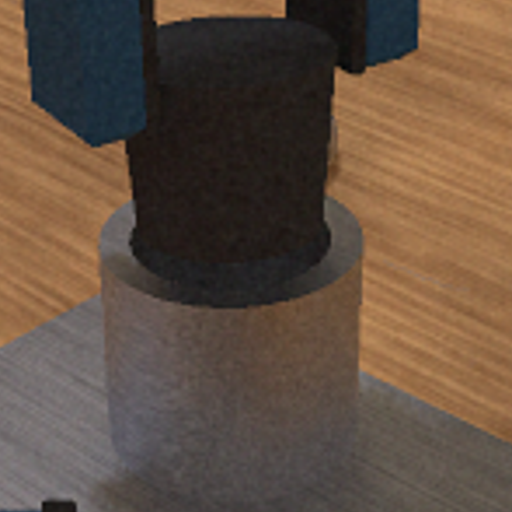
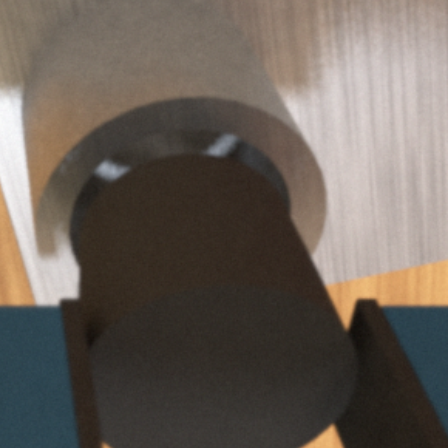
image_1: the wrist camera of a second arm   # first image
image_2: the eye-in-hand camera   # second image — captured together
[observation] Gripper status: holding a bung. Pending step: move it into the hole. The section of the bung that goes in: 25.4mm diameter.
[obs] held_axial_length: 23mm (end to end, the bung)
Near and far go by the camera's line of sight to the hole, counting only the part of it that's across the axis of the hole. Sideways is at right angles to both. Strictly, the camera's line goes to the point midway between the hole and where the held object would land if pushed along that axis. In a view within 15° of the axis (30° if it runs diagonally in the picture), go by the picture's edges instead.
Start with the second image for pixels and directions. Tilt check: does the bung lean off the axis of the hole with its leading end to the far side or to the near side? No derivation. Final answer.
Near side
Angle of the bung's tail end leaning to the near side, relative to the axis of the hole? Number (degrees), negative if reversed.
-4
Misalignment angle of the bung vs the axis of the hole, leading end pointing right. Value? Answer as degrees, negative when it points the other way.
4
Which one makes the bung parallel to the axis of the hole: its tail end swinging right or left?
Right
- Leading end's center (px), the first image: (229, 222)
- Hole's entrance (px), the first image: (229, 237)
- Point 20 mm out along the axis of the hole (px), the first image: (227, 93)
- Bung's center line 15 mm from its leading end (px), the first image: (226, 110)
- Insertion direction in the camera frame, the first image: [0.07, 0.84, 0.55]
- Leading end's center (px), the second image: (182, 237)
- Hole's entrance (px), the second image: (179, 226)
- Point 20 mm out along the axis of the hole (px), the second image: (215, 338)
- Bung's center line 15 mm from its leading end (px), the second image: (202, 329)
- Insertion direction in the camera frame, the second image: [0.00, -0.54, 0.84]
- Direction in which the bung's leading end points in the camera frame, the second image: [0.03, -0.61, 0.79]
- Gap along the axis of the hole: 2.1 mm
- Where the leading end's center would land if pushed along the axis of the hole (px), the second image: (179, 226)
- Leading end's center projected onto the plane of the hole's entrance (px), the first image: (229, 237)
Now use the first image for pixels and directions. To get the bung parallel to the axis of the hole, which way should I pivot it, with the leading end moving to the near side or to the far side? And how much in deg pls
5 degrees to the far side
